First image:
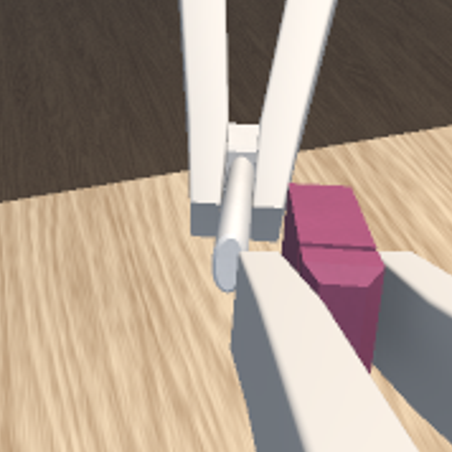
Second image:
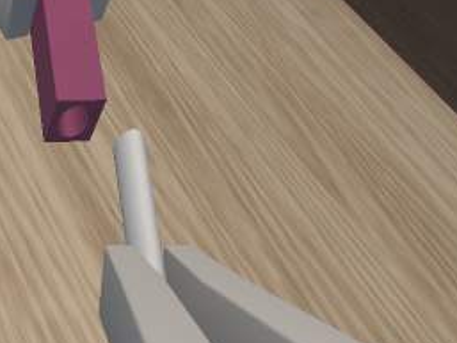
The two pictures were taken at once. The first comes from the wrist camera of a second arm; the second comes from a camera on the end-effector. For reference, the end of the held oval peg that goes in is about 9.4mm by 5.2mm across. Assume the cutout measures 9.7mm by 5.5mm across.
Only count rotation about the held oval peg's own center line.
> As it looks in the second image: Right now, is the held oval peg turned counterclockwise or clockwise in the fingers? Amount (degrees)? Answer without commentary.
0.0°
